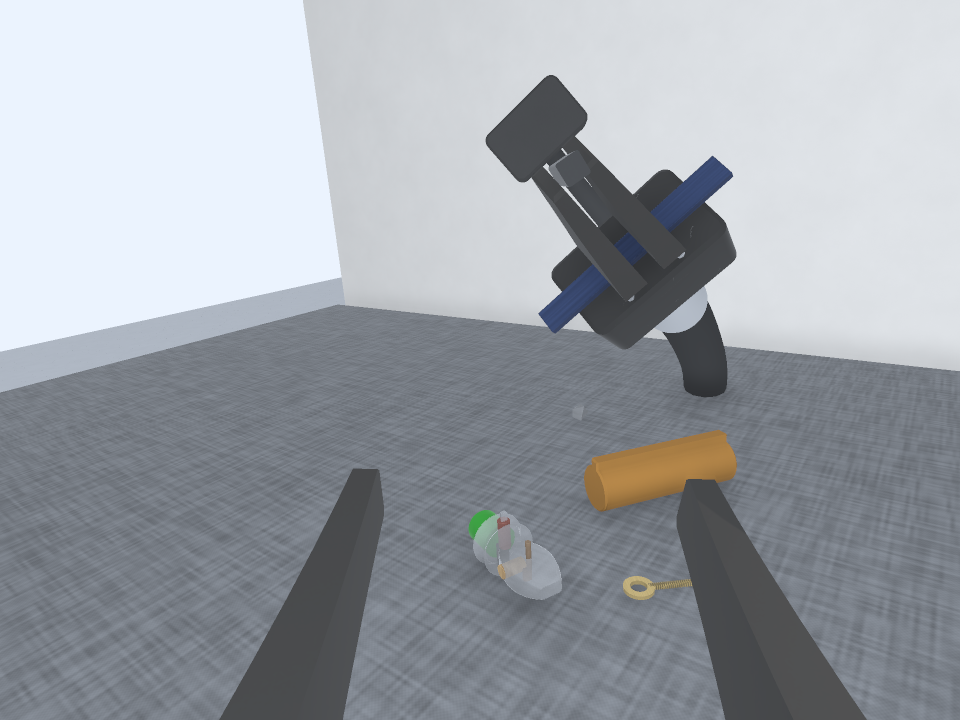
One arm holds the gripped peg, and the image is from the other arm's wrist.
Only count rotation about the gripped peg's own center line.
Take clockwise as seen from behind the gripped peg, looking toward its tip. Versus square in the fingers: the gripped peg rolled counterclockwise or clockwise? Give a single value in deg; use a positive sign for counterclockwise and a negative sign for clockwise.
10
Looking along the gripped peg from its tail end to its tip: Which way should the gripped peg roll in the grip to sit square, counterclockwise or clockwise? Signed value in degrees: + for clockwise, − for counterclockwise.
10
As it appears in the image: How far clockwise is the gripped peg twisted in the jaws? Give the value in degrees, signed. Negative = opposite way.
10
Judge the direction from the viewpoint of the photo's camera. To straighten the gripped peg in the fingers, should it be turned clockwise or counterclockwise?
counterclockwise
